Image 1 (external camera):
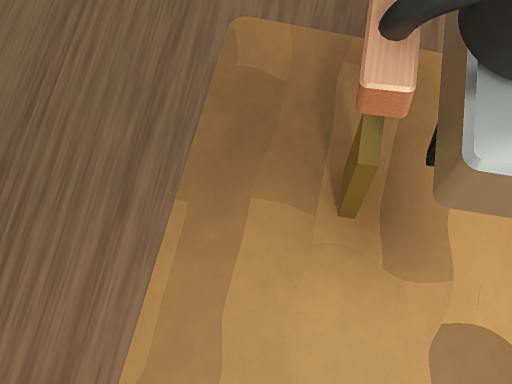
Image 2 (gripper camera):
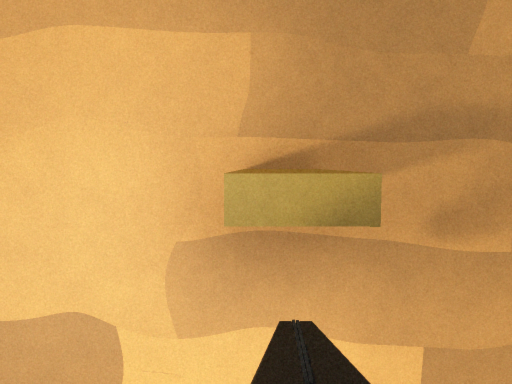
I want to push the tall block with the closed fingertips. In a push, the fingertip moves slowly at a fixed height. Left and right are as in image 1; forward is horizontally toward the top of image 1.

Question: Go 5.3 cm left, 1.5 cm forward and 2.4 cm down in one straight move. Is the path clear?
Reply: No.
